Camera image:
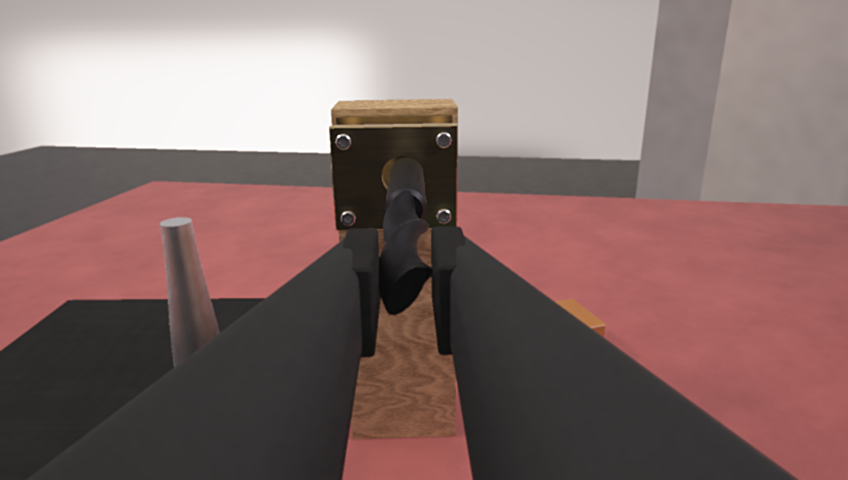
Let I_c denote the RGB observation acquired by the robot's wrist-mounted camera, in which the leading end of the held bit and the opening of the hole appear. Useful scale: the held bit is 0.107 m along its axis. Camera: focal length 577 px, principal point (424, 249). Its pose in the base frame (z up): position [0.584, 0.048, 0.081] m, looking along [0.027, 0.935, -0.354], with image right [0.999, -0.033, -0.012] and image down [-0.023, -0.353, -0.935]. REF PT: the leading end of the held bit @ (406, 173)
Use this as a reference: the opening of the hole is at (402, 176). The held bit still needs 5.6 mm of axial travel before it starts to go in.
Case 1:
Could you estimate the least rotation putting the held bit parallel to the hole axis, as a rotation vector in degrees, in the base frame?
[0, 0, 0]
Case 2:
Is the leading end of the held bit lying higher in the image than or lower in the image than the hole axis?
Higher
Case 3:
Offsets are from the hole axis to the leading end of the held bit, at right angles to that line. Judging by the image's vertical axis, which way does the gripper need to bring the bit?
Down
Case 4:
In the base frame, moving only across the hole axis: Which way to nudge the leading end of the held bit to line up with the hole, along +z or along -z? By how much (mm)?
2.3 mm -z
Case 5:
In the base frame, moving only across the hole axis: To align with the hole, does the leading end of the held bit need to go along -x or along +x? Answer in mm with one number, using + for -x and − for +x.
1.8
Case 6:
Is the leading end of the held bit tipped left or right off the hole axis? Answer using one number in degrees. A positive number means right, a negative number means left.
0
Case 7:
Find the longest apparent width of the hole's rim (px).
40
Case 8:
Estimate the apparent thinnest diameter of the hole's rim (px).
39
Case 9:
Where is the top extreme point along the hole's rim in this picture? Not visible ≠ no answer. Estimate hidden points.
(401, 156)
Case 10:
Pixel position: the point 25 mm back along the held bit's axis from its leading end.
(406, 190)
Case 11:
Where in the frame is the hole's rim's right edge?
(422, 176)
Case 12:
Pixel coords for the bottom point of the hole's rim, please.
(402, 195)
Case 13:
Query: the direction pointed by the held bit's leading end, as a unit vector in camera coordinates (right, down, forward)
[-0.03, -0.35, 0.93]
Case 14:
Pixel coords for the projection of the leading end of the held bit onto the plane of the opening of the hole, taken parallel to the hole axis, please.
(406, 170)
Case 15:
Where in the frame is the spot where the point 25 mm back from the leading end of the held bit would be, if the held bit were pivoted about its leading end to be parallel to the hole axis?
(406, 190)
